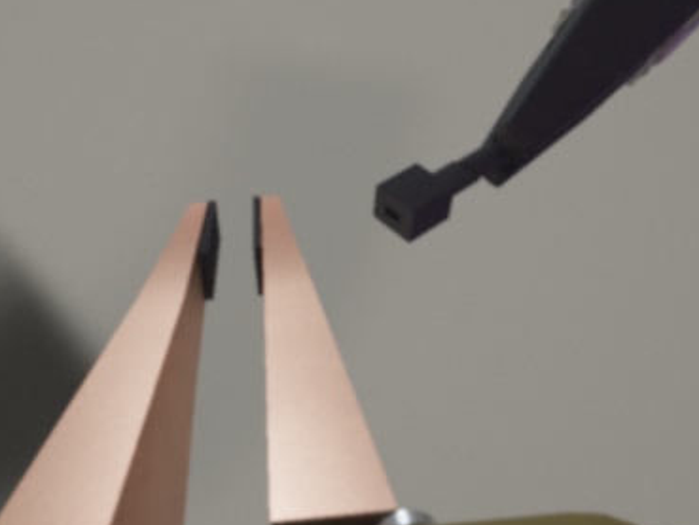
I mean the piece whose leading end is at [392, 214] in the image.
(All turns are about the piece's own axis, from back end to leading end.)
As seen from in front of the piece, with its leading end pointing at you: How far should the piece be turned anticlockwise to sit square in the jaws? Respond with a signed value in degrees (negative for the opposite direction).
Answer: -22
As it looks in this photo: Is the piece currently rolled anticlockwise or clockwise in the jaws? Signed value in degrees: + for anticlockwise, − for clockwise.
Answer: 22
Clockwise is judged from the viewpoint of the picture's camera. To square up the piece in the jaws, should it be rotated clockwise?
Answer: yes
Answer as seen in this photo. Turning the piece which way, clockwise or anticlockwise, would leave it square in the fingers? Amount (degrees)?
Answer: clockwise, 22 degrees
